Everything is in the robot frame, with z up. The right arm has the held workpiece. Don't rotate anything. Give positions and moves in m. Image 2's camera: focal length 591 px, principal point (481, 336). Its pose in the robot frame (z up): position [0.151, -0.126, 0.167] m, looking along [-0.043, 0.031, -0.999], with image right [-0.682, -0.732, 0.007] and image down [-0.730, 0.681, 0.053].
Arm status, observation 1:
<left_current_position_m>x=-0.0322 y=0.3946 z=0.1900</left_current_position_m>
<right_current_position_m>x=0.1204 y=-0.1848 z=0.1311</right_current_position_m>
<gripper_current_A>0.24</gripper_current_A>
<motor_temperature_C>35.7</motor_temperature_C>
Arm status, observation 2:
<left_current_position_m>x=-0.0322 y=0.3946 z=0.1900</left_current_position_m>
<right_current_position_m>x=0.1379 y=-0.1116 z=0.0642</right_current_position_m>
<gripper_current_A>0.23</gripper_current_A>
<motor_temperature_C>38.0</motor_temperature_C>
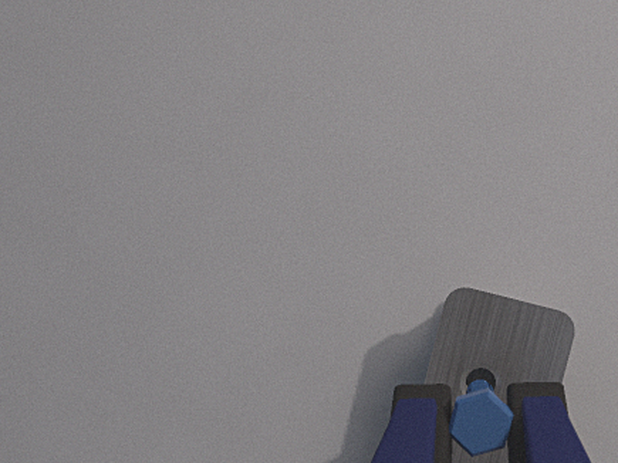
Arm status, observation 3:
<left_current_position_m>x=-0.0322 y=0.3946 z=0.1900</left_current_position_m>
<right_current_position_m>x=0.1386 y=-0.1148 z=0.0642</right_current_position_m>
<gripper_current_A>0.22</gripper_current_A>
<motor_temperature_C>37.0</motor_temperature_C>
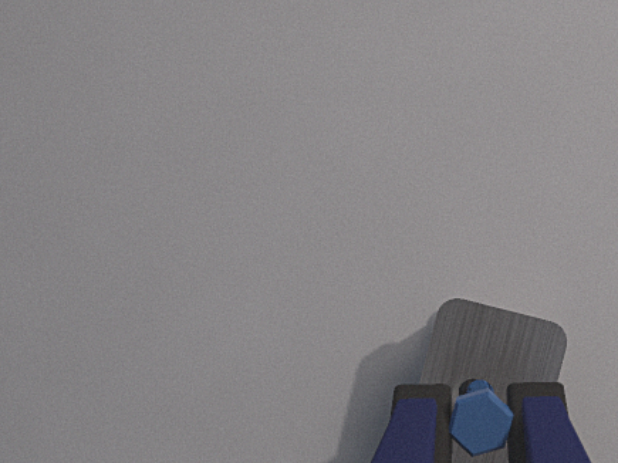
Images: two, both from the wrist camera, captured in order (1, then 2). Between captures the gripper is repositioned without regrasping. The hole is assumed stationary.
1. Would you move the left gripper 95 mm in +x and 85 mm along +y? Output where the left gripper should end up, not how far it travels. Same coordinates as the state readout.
x=0.0628 y=0.4796 z=0.1900

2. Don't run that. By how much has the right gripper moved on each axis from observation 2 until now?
x=0.0007 y=-0.0032 z=0.0000
